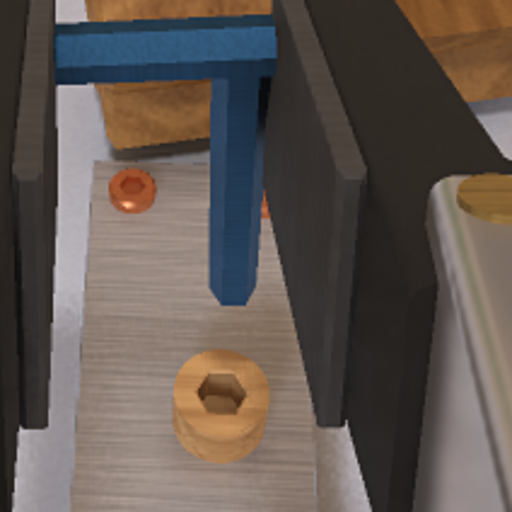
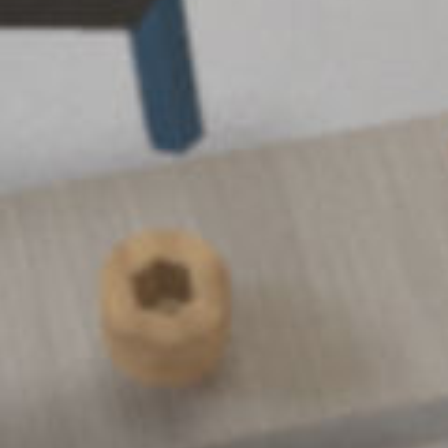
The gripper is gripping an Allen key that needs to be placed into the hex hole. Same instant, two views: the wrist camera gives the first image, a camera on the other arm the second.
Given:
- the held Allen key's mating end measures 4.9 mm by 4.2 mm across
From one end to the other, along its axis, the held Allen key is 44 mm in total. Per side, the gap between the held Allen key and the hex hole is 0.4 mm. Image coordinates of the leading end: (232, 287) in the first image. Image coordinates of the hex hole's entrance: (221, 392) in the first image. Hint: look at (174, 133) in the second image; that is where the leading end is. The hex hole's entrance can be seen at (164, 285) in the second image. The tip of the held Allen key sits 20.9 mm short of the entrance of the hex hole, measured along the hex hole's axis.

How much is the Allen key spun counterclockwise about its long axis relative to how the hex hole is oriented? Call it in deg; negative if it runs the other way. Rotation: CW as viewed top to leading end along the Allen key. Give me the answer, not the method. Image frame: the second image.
3

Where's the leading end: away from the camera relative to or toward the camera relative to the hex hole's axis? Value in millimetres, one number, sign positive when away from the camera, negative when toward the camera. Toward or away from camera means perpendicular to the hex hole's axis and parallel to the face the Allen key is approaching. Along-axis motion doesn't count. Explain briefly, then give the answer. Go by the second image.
The second image: leading end at (174, 133), hex hole at (164, 285)
The first image: leading end at (232, 287), hex hole at (221, 392)
Let g be the gap along the axis, d the offset away from the second image's camera, and s the offset to the right in the second image
s ≈ 0.9 mm
In the second image it looks 11.5 mm out along the axis: 0.54 g + 0.84 d = 11.5
In the first image it looks -0.1 mm across the axis (right is positive): -0.99 d + 0.12 s = -0.1
Solving: g = 21.0 mm, d = 0.2 mm
Answer: 0.2

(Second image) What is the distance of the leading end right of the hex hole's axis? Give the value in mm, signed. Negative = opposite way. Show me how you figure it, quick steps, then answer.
Leading end at (174, 133), hex hole at (164, 285)
Gap along the axis ≈ 20.9 mm
Pushed straight in, it lands at (175, 283)
Its miss has a component of 11.0 px right
Scale that way ≈ 12.23 px/mm
Offset = 11.0 / 12.23 = 0.9 mm
Answer: 0.9

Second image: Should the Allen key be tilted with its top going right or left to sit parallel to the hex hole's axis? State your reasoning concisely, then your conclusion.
Leading end at (174, 133)
10 mm back along its center line: (161, 52)
If it were straight, that would be at (174, 54)
The difference has a component of 13.0 px left
At about 13.5 px/mm, that's 13.0 / 13.5 = 1.0 mm
Its top leans asin(1.0 / 10) = 6° that way, so its leading end points right
Answer: Right
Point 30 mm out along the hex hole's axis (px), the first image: (238, 246)
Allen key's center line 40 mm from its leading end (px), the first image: (242, 60)
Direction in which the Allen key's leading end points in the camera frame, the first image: [0.07, 0.55, 0.83]
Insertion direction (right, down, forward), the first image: [0.02, 0.62, 0.78]
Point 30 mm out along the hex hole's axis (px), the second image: (162, 63)
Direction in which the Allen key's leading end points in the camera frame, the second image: [0.15, 0.69, 0.71]
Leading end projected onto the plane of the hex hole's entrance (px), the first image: (221, 384)

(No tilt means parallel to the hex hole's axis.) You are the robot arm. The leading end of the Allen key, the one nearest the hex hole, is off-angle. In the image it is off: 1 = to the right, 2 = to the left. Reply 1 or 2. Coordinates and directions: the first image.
1

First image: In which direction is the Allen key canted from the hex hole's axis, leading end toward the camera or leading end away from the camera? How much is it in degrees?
Away, 5°

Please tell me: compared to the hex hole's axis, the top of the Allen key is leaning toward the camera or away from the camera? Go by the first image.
Toward
